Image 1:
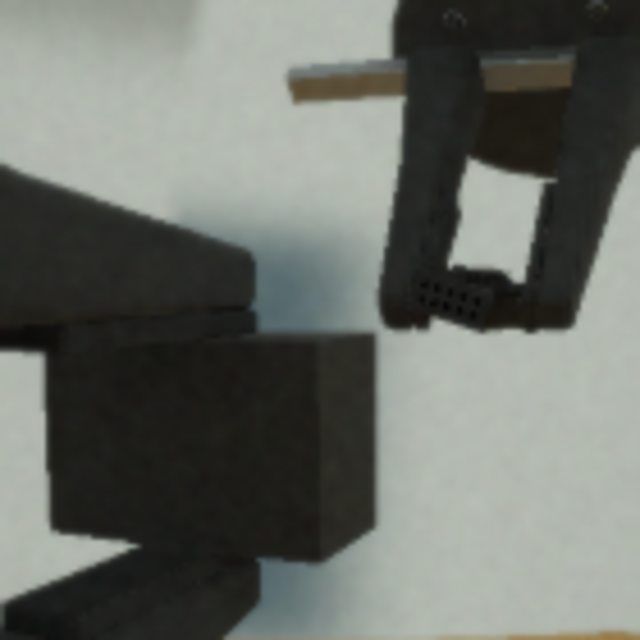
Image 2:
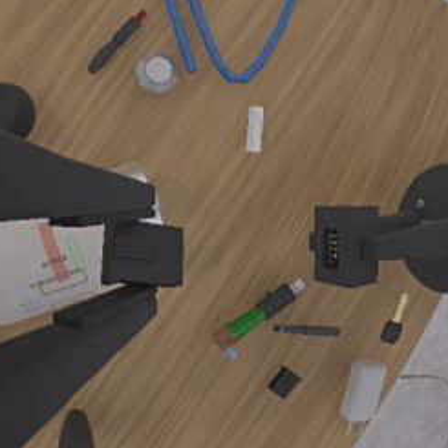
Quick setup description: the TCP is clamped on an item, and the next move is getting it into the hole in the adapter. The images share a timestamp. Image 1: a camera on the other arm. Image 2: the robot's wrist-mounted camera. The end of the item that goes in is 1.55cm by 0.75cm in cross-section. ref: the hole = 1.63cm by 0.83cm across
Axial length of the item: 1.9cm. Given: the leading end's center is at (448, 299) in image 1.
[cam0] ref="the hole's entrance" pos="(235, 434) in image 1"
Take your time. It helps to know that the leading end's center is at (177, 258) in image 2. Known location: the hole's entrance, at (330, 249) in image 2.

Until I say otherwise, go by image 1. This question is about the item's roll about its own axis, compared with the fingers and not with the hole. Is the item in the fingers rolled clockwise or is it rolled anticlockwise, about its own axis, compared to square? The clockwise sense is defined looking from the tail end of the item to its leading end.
Anticlockwise

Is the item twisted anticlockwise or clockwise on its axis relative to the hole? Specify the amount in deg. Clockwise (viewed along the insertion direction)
Anticlockwise, 16°

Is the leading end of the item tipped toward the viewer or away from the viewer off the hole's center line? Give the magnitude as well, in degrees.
Away, 10°

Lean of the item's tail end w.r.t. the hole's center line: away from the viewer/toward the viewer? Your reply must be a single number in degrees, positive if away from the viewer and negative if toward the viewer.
-10

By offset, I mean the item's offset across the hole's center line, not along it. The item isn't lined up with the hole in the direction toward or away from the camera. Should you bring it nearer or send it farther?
Farther

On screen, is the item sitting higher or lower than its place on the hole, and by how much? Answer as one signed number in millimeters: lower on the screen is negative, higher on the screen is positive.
+11.8 mm

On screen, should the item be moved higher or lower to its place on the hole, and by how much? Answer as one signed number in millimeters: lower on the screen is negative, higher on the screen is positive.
-11.8 mm
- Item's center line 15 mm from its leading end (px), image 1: (484, 297)
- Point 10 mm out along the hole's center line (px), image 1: (273, 422)
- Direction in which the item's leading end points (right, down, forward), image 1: [-0.50, 0.00, -0.86]
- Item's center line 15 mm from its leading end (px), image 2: (123, 251)
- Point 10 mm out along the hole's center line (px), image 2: (311, 251)
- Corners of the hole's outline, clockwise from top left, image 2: (323, 227), (338, 228), (337, 271), (322, 268)
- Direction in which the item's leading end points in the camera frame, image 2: [0.86, 0.19, 0.48]
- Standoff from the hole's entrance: 70.7 mm
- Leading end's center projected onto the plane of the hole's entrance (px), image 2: (356, 239)
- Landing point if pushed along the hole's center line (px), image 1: (275, 315)

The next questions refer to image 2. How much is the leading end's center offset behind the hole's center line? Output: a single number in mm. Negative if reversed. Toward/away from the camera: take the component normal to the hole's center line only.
-13.8

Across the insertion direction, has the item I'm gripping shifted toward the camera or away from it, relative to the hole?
It has shifted toward the camera.

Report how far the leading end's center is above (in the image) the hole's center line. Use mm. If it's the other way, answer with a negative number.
2.4
